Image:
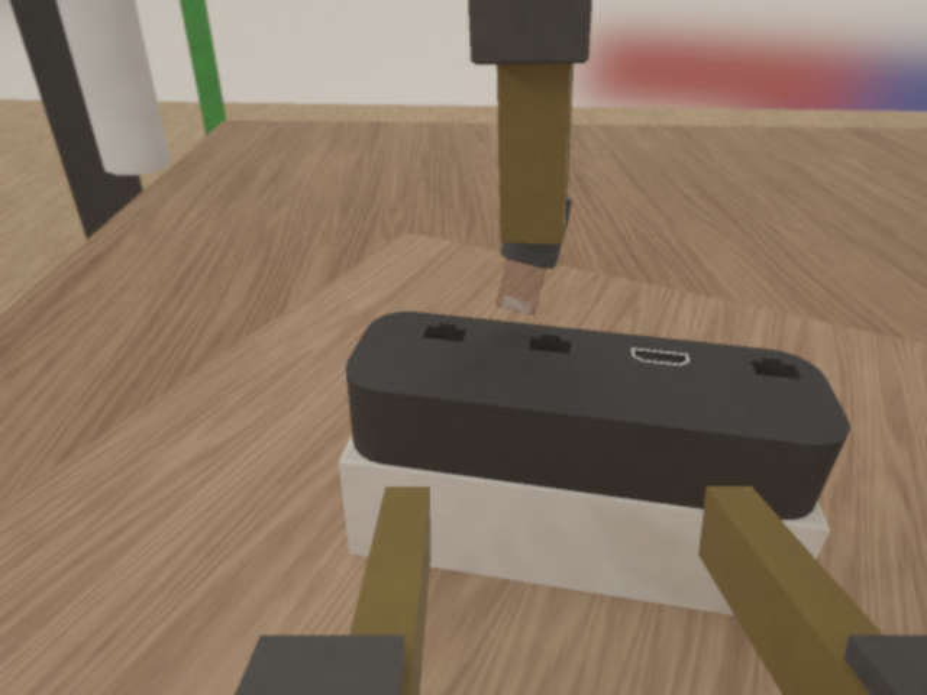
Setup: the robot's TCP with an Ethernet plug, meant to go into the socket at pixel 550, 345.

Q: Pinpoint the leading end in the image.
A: (515, 308)
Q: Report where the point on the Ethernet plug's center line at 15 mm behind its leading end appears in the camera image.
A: (527, 260)
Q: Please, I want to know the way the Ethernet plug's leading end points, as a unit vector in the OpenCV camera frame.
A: [-0.22, 0.92, 0.34]
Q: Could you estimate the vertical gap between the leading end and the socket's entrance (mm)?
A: 7 mm
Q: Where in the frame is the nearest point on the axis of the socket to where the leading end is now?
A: (552, 325)
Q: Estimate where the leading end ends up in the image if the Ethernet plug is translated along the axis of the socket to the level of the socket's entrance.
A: (513, 327)
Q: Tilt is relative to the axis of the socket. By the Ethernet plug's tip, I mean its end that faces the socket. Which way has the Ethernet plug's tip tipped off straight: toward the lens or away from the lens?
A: Toward the lens, by 14°.
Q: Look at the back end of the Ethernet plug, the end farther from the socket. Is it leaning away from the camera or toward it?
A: Away
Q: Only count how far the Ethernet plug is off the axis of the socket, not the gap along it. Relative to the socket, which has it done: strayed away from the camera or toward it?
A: away
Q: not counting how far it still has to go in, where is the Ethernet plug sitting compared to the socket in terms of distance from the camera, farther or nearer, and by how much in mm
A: farther, 8 mm
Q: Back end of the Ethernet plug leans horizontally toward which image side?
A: Right
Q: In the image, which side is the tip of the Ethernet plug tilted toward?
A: Left
